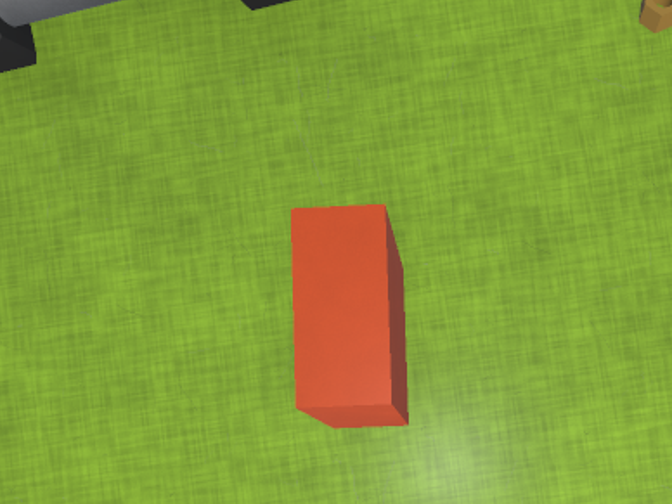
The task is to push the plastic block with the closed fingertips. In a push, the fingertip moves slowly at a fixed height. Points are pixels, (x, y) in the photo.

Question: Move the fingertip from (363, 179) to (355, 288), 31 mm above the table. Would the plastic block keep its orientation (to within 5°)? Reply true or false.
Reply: true
